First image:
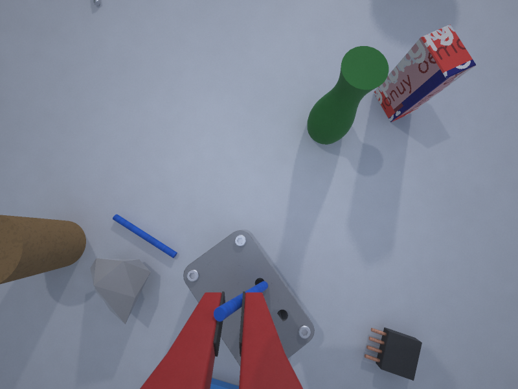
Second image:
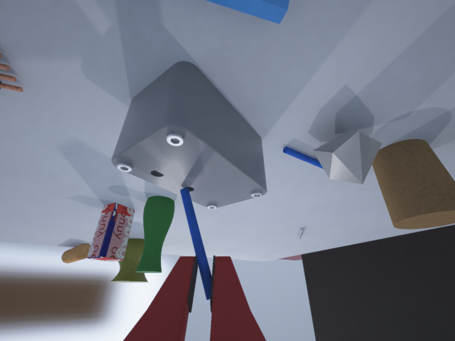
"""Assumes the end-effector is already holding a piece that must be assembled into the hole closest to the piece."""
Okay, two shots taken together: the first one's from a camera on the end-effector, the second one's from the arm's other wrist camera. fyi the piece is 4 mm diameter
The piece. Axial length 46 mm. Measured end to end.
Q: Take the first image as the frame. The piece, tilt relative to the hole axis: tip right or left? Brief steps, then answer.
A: Tip at (264, 285)
30 mm back along its center line: (240, 300)
If it were straight, that would be at (265, 305)
The difference has a component of 25.9 px left
At about 2.73 px/mm, that's 25.9 / 2.73 = 9.5 mm
Its tail end leans asin(9.5 / 30) = 18° that way, so its tip points right
Answer: Right

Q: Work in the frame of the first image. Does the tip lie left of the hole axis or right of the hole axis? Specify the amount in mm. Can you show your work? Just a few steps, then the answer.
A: Tip at (264, 285), hole at (259, 283)
Gap along the axis ≈ 0.8 mm
Pushed straight in, it lands at (264, 285)
Its miss has a component of 4.1 px right
Scale that way ≈ 2.03 px/mm
Offset = 4.1 / 2.03 = 2.0 mm
Answer: Right, 2.0 mm

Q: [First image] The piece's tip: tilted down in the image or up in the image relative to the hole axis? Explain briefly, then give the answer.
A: Tip at (264, 285)
30 mm back along its center line: (240, 300)
If it were straight, that would be at (265, 305)
The difference has a component of 3.6 px up in the image
At about 2.87 px/mm, that's 3.6 / 2.87 = 1.3 mm
Its tail end leans asin(1.3 / 30) = 2° that way, so its tip points down in the image
Answer: Down
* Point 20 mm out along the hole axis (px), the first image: (260, 294)
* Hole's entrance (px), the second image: (189, 189)
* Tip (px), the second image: (184, 189)
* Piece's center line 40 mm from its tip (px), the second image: (207, 280)
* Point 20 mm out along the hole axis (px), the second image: (184, 231)
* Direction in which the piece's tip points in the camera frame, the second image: [-0.32, -0.84, 0.45]
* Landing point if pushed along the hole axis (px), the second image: (184, 188)
